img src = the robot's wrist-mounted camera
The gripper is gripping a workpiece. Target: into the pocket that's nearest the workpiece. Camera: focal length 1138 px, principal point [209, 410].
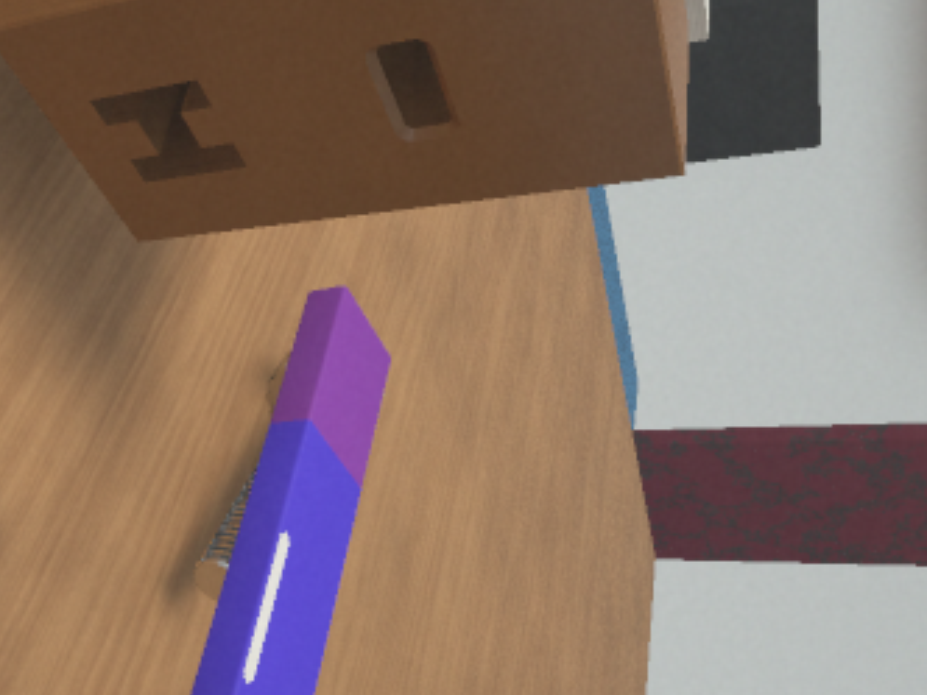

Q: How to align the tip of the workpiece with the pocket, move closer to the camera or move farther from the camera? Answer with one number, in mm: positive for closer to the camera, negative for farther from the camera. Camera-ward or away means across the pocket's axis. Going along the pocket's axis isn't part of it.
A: 1.9
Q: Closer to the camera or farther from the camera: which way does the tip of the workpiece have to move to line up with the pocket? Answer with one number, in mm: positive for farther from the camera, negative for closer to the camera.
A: -1.9
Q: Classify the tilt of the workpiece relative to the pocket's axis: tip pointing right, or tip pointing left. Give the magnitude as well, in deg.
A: Right, 3°
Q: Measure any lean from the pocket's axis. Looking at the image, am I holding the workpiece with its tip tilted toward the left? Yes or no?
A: No
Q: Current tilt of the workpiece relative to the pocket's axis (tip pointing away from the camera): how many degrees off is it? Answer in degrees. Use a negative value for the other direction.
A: 5
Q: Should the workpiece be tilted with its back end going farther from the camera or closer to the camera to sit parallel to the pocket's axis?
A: Farther
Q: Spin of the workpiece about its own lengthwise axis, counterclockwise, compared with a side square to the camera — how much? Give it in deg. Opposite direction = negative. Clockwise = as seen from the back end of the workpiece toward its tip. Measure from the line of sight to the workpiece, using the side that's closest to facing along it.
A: 34
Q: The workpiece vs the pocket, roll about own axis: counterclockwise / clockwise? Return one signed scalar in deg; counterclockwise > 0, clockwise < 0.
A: 7
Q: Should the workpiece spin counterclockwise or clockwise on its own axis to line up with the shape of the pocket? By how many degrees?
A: Clockwise, 7°
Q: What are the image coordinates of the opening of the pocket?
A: [413, 92]
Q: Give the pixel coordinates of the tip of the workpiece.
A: [350, 326]
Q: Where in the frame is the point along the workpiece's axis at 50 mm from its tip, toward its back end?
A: [255, 693]
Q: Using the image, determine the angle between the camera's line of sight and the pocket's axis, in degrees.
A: 44°
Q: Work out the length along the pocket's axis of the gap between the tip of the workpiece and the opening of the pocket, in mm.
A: 39.7 mm
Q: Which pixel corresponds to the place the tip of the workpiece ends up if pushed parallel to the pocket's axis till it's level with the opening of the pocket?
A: [394, 99]
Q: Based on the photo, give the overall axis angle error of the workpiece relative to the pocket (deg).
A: 6°
